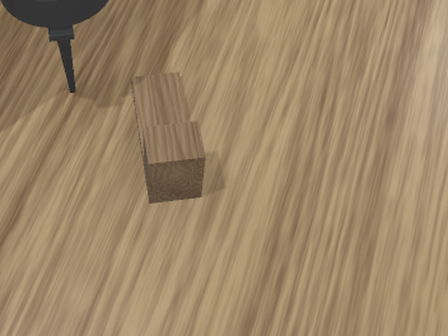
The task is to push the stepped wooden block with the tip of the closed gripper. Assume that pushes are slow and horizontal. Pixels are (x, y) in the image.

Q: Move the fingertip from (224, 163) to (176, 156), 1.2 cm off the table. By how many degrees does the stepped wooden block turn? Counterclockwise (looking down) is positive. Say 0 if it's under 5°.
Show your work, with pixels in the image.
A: In the image, it goes mostly left.
The center of mass is at (169, 148). Projected to the push's height, it's at (169, 155).
The push's line passes through the center of mass.
Pushing left, through the center of mass, slides it with almost no turn.
Answer: 0
